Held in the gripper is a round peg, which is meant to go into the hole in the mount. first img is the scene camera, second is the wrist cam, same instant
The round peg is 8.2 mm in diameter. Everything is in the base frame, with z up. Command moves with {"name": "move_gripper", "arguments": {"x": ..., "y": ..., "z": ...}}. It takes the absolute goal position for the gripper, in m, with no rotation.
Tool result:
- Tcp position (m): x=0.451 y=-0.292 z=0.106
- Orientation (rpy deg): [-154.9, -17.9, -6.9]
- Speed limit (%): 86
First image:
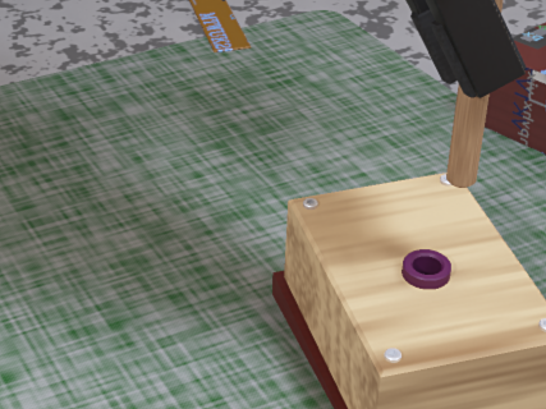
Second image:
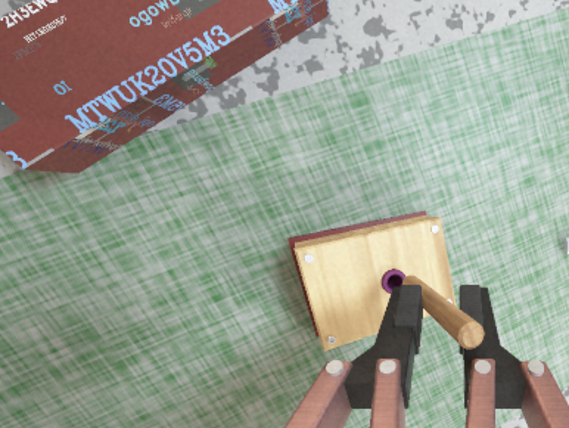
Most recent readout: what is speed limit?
86%
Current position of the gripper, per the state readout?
x=0.451 y=-0.292 z=0.106
